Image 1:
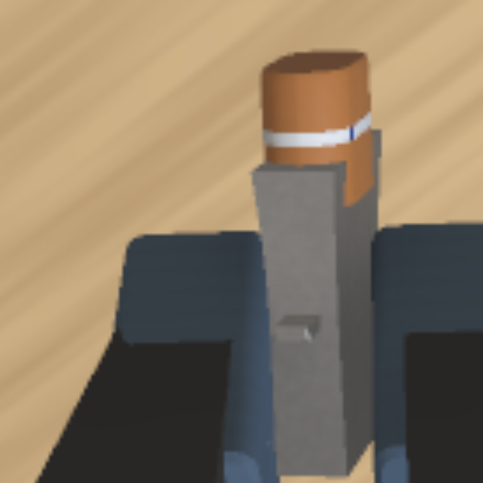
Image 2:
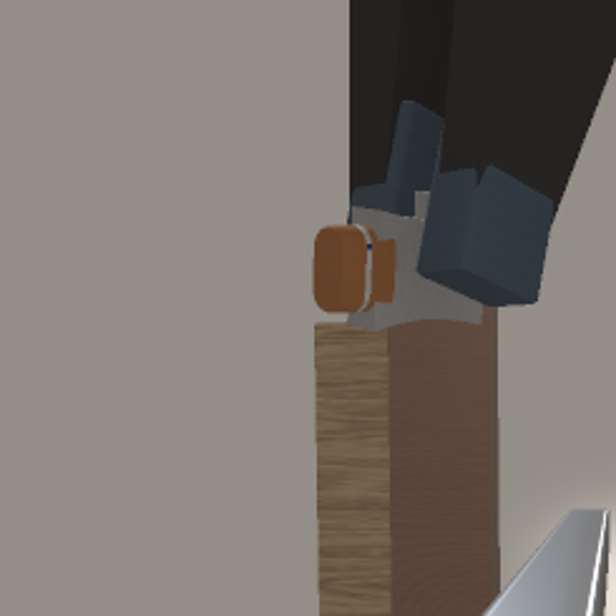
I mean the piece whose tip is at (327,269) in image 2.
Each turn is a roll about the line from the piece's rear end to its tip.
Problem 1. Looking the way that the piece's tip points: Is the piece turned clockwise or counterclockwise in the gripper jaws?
Counterclockwise
